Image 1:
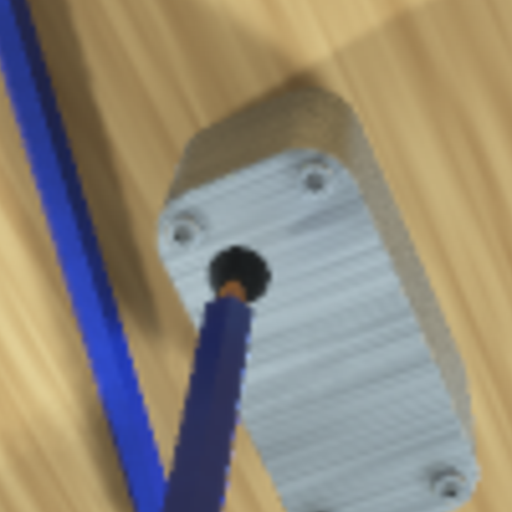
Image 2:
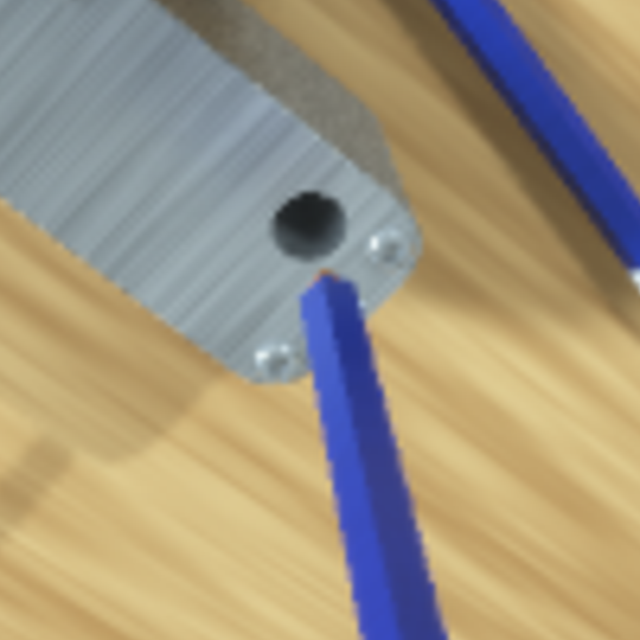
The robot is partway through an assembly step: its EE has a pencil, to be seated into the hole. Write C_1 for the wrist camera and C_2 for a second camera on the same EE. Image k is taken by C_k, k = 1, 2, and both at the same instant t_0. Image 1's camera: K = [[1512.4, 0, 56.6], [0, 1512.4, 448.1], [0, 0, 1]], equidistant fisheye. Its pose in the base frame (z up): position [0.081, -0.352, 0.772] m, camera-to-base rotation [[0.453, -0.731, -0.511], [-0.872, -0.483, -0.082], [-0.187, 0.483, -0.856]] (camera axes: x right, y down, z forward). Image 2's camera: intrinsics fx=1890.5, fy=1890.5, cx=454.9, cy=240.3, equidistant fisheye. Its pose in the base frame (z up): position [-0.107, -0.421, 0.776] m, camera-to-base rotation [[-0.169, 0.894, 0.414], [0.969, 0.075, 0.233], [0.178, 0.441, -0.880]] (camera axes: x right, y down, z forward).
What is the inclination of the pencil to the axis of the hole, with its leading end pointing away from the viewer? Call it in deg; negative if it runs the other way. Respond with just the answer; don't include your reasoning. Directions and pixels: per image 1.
-7
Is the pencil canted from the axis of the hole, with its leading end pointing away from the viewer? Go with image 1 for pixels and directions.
No
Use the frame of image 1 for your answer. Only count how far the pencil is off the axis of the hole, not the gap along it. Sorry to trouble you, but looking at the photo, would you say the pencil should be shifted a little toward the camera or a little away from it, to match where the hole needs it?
away
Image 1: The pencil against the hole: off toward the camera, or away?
toward the camera
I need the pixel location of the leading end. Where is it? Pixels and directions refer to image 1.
(235, 278)
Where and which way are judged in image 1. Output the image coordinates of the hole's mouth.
(238, 276)
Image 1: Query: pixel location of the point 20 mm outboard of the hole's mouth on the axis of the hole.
(227, 329)
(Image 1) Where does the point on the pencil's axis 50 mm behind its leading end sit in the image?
(198, 479)
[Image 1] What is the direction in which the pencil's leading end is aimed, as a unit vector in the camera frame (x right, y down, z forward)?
[0.19, -0.58, 0.79]
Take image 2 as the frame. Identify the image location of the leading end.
(323, 270)
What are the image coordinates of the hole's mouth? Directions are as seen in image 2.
(309, 226)
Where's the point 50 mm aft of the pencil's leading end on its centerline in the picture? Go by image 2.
(361, 444)
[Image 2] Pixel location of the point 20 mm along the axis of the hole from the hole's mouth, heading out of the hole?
(327, 299)
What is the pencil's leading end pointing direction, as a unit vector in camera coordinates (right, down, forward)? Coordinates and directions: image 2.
[-0.14, -0.34, 0.93]
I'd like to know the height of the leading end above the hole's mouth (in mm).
7 mm
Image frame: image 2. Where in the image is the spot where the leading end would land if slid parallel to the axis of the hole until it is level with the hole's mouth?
(316, 244)
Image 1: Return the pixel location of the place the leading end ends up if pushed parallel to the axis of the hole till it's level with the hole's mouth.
(239, 260)
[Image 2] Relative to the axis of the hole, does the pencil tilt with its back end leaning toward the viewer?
Yes
